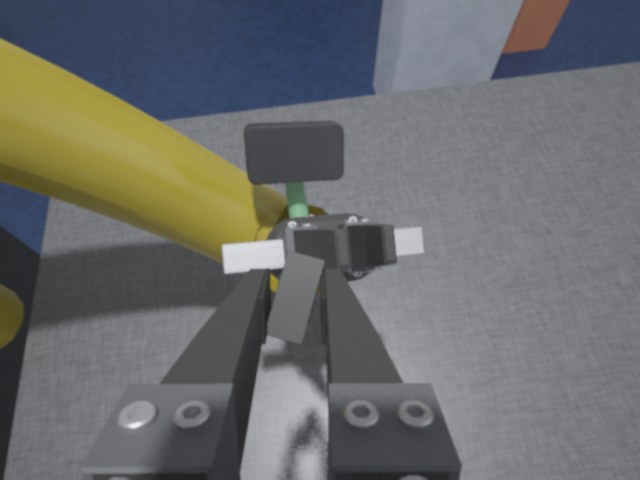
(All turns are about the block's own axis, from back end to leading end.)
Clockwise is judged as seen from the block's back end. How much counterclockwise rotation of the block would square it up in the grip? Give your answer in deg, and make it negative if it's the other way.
16
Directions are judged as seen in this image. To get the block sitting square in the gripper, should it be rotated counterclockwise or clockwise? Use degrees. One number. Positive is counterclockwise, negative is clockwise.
16
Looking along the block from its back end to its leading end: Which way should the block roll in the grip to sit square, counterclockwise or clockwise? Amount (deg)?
Counterclockwise, 16 degrees
